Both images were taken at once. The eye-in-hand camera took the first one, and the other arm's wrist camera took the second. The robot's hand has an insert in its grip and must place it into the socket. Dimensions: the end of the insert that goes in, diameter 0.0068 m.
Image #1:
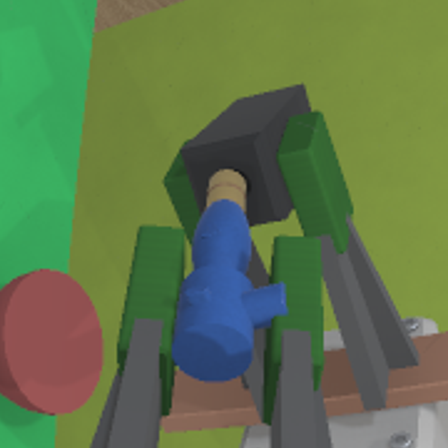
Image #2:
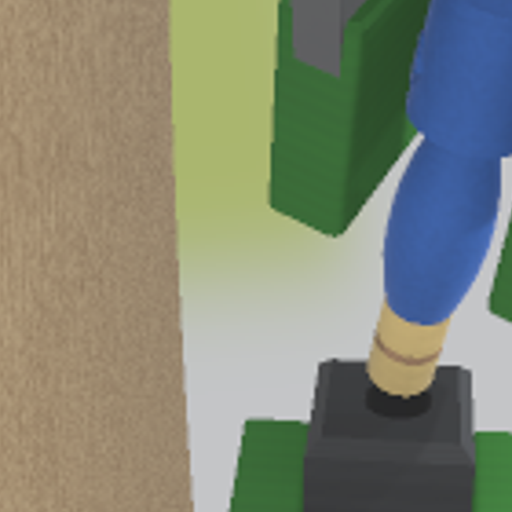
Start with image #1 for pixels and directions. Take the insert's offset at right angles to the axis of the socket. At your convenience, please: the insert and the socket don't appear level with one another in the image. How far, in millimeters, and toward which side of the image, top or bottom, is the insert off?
Toward the top, 1.2 mm

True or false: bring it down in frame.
True

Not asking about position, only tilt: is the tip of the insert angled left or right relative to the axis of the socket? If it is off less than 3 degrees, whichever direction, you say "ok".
left

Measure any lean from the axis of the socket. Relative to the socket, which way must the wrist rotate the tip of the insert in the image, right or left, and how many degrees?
Right, 13 degrees

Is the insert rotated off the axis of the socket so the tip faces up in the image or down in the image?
up
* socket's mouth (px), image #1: (233, 186)
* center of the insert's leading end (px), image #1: (227, 184)
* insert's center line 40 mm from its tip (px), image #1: (214, 326)
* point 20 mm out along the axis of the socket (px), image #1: (200, 225)
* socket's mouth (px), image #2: (398, 399)
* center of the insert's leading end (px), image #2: (399, 372)
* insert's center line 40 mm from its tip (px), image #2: (491, 44)
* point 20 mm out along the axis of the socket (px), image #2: (407, 221)
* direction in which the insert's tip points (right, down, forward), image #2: [-0.21, 0.77, 0.61]
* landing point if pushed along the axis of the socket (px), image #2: (398, 393)
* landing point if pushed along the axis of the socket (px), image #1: (231, 180)
